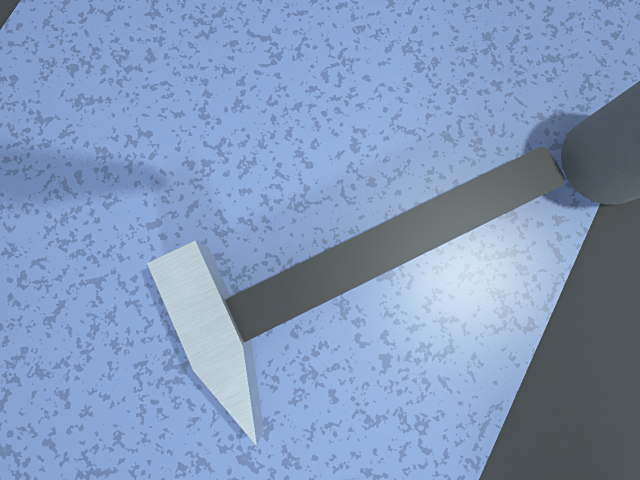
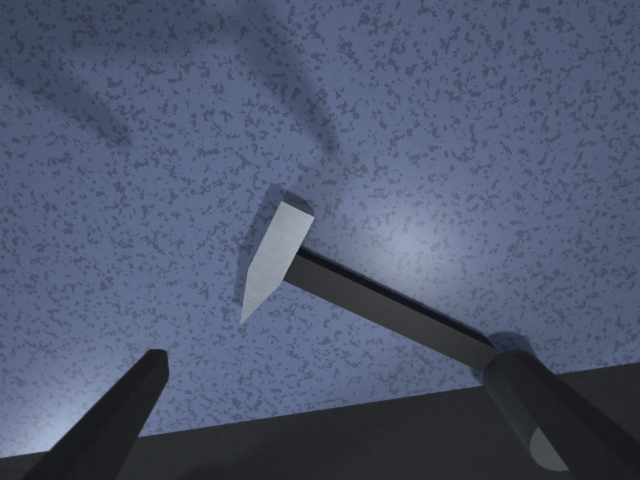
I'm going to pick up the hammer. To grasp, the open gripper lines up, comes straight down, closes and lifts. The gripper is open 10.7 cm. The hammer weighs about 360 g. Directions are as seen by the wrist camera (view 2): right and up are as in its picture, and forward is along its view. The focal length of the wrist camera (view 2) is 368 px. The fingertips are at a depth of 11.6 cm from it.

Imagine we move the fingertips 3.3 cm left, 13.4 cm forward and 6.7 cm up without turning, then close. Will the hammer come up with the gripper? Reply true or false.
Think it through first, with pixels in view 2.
Open fingertips: (201, 198) and (359, 201)
Their height above the table: 1.0 cm
Way in: clear.
The fingers overlap it by 1.4 cm from their tips.
They meet a corner or a slope.
That's too steep for friction to hold.
Answer: false
